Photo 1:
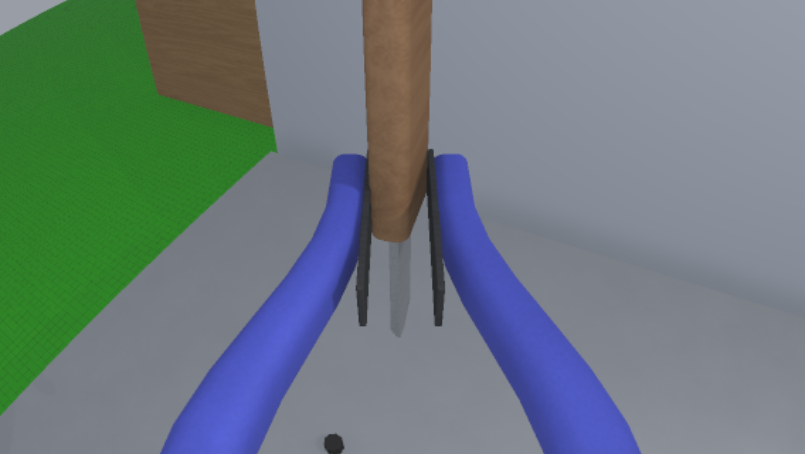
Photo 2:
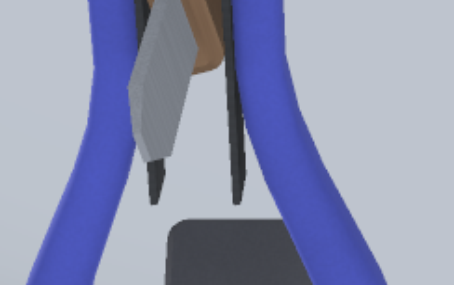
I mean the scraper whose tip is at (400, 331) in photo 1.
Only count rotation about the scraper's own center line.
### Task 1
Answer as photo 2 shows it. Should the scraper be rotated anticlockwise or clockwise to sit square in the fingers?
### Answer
clockwise
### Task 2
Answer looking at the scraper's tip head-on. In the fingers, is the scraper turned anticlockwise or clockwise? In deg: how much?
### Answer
anticlockwise, 15°
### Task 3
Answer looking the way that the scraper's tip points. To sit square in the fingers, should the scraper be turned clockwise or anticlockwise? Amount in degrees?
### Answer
anticlockwise, 15°
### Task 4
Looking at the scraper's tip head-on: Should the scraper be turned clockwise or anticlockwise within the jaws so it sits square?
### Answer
clockwise
